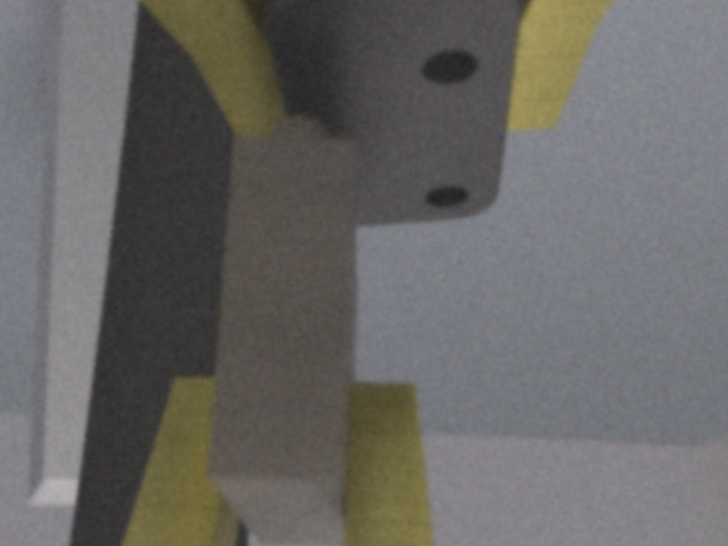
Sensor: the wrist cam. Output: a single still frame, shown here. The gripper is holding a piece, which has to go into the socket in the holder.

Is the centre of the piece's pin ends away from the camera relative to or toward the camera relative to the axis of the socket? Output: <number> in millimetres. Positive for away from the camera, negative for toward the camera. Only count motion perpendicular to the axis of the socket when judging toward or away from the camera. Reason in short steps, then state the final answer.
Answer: Leading end at (309, 193), socket at (448, 140)
Gap along the axis ≈ 6.8 mm
Pushed straight in, it lands at (307, 151)
Its miss has a component of 2.1 px away from the camera
Scale that way ≈ 3.62 px/mm
Offset = 2.1 / 3.62 = 0.6 mm
=> 0.6
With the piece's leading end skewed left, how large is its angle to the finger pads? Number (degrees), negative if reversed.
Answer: 0
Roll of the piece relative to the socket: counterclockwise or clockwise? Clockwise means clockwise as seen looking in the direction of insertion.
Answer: clockwise
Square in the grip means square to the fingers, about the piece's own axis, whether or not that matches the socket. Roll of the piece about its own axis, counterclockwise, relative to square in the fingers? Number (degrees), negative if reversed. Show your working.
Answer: Across its leading end, its midline runs from (285, 192) to (332, 193)
Square in the fingers, that would run from (285, 192) to (332, 193)
So it's rolled about 0°
=> 0
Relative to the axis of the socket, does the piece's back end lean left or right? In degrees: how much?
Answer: 5° left
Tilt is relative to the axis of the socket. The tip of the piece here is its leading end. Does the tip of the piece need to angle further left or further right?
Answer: Further left
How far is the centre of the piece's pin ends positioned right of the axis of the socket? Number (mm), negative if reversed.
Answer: -20.7
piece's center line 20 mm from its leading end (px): (302, 322)
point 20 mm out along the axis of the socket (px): (459, 265)
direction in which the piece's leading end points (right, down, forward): [0.02, -0.95, 0.31]
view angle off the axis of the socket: 59°
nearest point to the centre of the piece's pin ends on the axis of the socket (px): (452, 181)
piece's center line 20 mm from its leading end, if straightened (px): (314, 321)
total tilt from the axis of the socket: 5°
